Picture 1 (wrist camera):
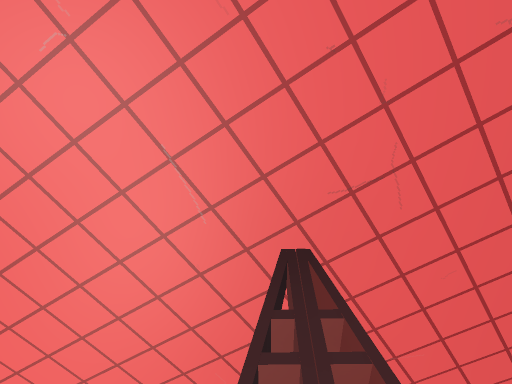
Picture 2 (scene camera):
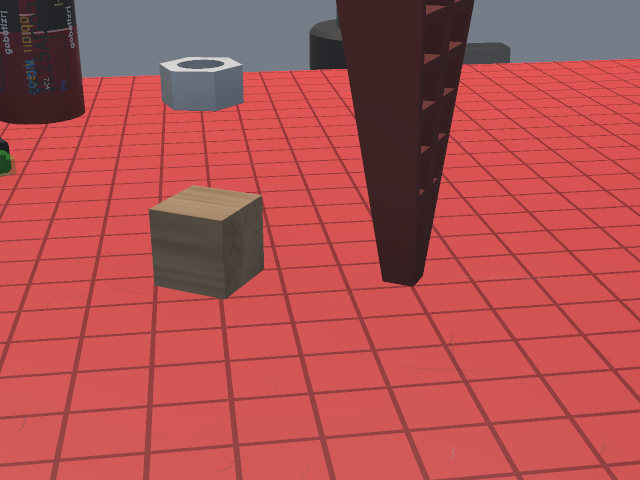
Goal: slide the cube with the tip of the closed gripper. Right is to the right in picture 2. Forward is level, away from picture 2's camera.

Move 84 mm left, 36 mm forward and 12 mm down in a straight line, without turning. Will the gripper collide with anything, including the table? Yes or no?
Yes
